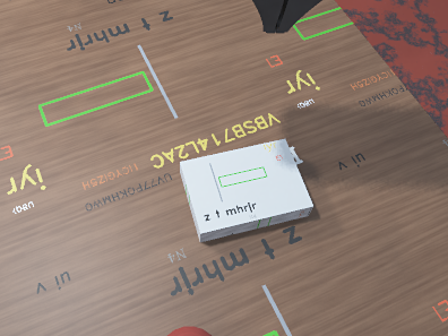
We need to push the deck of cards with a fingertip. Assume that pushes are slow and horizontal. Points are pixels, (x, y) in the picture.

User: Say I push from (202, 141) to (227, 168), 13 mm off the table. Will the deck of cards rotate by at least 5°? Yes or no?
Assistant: No
